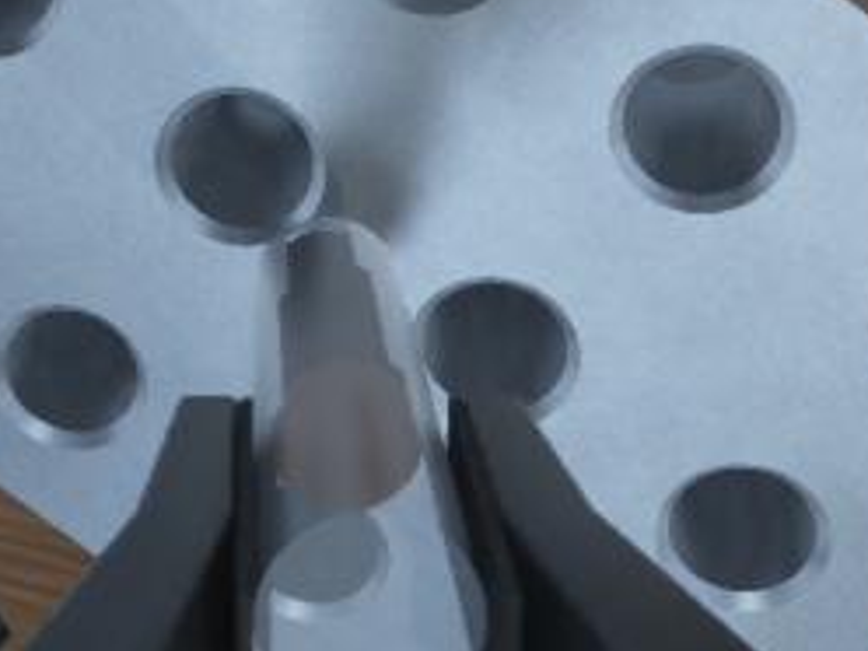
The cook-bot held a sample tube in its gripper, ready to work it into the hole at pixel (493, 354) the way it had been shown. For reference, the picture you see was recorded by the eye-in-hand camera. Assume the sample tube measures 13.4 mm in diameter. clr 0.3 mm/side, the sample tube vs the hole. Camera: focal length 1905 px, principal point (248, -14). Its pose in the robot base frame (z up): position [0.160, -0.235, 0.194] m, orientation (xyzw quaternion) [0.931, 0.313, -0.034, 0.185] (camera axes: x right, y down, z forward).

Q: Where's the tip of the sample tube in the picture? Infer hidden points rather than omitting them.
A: (325, 285)
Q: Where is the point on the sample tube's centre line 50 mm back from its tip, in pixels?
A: (357, 522)
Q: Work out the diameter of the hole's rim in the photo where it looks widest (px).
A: 148 px
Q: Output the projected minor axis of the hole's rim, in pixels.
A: 128 px
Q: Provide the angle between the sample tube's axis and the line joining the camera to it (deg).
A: 18 degrees
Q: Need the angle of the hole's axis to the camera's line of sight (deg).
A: 30 degrees
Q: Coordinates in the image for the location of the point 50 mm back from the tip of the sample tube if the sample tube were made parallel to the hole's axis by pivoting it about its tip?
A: (218, 642)
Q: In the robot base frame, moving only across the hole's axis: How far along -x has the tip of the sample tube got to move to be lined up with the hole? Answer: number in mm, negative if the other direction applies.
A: -18.2
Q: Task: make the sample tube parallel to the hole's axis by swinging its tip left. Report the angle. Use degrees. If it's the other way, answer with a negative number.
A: -8
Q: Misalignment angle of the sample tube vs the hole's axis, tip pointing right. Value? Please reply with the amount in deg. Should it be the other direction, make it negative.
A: -8
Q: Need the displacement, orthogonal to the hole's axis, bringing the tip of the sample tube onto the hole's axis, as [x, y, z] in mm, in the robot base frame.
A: [18.2, 0.1, 0.0]
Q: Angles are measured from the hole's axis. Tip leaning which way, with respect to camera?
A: Away from the camera.
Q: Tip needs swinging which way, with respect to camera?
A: Toward the camera.
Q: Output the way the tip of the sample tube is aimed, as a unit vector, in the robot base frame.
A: [-0.04, -0.25, -0.97]
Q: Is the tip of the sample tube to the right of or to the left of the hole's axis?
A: Left
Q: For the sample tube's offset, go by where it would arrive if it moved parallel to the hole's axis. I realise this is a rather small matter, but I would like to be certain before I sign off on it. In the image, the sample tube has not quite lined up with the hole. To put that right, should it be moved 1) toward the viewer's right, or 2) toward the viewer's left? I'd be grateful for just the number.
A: 1
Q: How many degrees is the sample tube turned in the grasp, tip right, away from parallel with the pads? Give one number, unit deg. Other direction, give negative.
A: 0
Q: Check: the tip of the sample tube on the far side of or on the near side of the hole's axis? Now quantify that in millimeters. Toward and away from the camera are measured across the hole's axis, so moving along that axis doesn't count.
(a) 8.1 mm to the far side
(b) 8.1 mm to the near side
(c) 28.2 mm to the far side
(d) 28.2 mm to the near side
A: b
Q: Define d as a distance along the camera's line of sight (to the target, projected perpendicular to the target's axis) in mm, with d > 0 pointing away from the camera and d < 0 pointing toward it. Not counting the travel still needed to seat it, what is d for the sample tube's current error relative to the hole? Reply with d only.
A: -8.1
